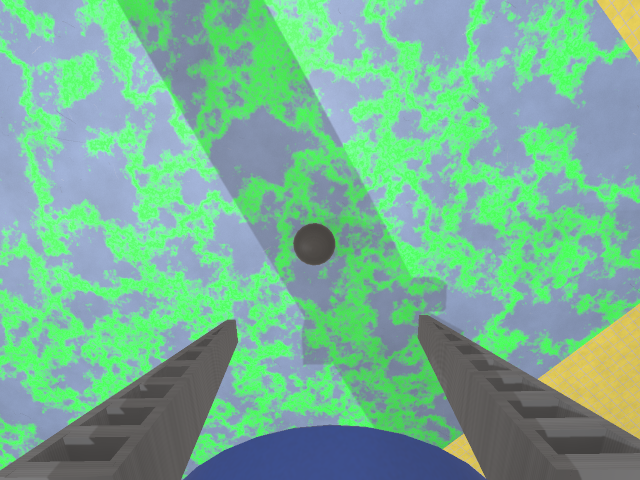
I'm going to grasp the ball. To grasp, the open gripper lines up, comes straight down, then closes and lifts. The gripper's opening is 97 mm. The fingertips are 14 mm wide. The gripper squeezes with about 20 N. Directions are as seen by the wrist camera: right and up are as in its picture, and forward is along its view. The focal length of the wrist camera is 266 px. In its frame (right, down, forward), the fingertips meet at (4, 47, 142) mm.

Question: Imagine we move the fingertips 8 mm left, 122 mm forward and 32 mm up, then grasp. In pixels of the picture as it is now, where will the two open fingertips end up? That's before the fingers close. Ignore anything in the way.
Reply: (267, 256) and (364, 253)

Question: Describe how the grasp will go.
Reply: It's held firmly, and lifts cleanly.

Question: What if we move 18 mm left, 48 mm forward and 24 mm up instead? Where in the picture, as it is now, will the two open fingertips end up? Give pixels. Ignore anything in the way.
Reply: (233, 274) and (368, 271)

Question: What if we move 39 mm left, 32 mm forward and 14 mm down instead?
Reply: (193, 334) and (340, 331)

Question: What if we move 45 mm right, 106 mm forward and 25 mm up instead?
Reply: (319, 265) and (424, 262)

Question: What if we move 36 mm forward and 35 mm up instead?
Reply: (253, 260) and (398, 256)

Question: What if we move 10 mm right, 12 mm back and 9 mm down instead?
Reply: (249, 358) and (448, 354)

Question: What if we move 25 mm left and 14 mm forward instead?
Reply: (202, 322) and (366, 318)

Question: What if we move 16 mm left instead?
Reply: (206, 330) and (387, 326)

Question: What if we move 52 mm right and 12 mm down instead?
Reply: (333, 353) and (516, 349)
